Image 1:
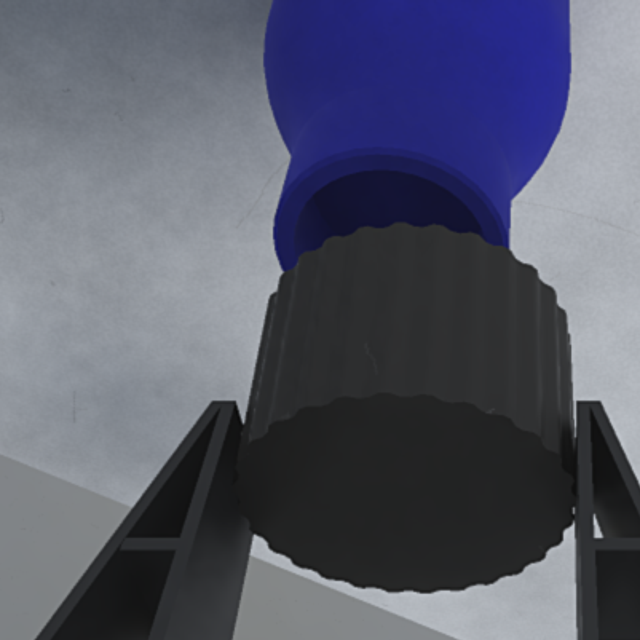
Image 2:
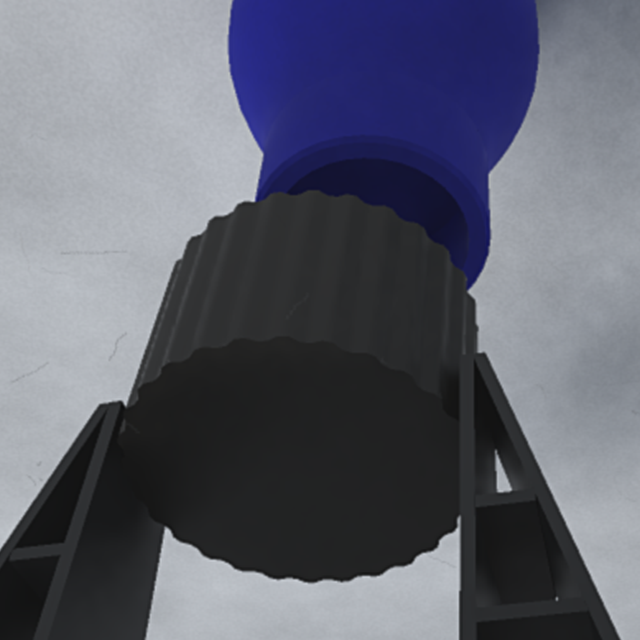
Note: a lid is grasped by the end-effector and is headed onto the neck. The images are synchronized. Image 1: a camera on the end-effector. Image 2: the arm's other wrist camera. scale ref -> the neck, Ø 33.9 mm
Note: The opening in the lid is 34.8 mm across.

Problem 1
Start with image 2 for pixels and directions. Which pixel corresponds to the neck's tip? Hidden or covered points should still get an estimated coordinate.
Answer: (371, 241)
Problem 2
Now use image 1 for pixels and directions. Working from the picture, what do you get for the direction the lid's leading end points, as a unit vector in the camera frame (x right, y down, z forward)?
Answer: [-0.02, -0.80, 0.60]
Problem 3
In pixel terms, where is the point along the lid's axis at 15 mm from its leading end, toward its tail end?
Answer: (413, 428)
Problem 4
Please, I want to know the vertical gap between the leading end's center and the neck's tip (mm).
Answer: 17.5
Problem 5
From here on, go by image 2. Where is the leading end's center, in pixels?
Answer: (323, 324)
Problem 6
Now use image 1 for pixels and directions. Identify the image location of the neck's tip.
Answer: (391, 253)
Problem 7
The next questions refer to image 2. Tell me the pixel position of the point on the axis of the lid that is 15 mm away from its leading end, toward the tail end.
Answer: (310, 402)
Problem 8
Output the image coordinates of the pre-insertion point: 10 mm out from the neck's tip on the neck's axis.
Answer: (368, 288)
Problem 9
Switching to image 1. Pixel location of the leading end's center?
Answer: (419, 342)
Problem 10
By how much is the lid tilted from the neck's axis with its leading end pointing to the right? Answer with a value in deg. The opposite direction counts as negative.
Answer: -2
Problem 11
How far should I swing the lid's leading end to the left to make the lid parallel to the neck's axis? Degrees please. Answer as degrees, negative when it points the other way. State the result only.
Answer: -2
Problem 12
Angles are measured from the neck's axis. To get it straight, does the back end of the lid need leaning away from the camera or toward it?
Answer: Toward the camera
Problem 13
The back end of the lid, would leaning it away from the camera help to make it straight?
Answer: No
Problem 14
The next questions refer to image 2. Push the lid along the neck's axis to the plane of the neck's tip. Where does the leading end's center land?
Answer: (332, 240)
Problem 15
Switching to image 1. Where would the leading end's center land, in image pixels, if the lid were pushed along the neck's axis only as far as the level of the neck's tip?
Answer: (429, 260)
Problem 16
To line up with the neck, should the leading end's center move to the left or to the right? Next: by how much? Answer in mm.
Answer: 5.4 mm left
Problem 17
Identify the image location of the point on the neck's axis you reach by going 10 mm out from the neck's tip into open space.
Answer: (384, 298)
